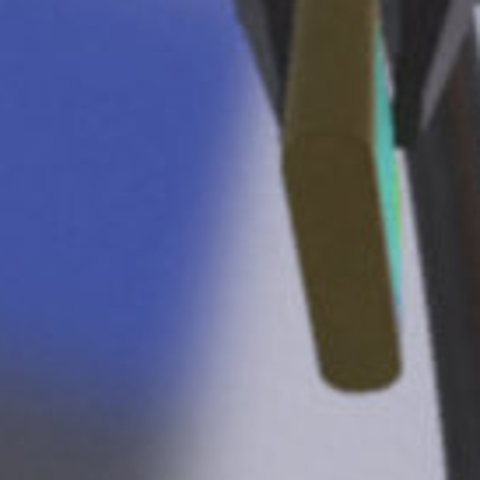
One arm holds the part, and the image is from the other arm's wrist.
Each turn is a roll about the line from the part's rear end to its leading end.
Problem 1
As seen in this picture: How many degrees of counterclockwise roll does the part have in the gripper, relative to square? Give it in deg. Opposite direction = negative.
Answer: 10

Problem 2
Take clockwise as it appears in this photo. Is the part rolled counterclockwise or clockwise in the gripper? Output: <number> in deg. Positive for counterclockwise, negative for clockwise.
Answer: 10

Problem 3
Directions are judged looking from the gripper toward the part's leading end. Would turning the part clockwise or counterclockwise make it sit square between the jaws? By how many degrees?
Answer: counterclockwise, 10°

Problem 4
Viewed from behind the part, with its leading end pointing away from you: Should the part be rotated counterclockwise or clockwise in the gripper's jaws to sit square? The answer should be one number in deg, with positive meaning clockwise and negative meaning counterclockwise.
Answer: -10
